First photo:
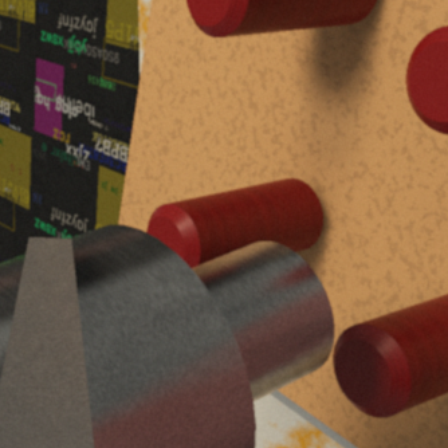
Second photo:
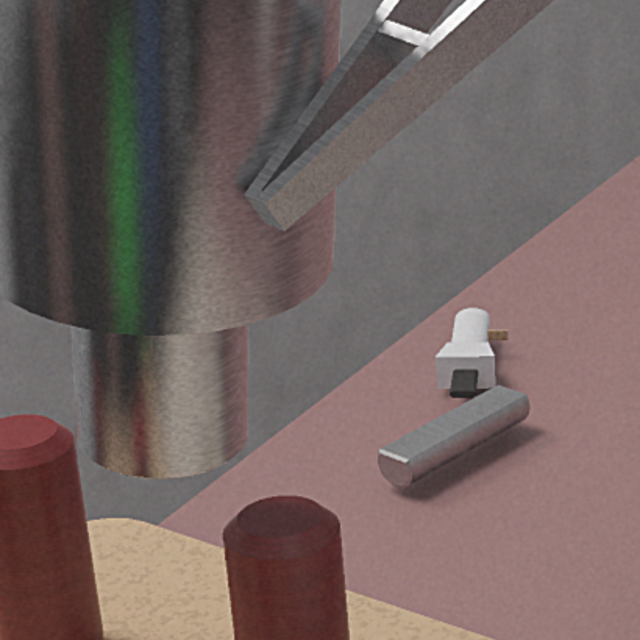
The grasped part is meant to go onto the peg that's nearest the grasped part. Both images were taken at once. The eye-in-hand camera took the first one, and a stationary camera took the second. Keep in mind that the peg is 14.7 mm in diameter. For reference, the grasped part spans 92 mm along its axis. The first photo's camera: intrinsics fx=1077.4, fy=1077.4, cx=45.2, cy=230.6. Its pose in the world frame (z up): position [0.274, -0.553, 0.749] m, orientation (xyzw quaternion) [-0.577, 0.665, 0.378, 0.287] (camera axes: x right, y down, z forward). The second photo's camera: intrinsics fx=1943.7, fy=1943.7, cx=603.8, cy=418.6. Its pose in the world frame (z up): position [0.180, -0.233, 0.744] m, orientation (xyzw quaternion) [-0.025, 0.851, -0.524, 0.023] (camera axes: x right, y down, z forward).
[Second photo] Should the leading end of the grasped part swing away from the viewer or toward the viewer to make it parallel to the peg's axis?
toward
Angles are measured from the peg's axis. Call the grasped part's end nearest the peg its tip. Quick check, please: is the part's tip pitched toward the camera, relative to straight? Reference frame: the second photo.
No
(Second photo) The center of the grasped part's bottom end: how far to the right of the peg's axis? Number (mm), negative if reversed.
-13.0
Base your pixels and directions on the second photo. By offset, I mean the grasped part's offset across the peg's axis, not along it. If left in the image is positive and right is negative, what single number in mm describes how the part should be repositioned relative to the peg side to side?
-13.0 mm
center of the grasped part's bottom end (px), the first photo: [282, 307]
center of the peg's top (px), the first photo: [362, 374]
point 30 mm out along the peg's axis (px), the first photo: [217, 428]
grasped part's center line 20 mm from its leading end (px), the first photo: [178, 354]
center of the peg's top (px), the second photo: [280, 515]
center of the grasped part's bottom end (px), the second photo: [162, 434]
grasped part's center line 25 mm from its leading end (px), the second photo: [159, 250]
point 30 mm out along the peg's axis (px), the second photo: [257, 295]
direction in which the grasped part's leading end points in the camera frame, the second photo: [-0.10, 0.85, 0.51]
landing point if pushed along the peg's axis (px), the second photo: [174, 521]
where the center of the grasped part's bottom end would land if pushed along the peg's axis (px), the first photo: [338, 290]
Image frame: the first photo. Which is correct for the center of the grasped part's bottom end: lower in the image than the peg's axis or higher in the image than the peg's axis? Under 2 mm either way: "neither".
higher
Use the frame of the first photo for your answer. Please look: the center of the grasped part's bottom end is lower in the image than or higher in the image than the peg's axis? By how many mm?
higher, 13.0 mm
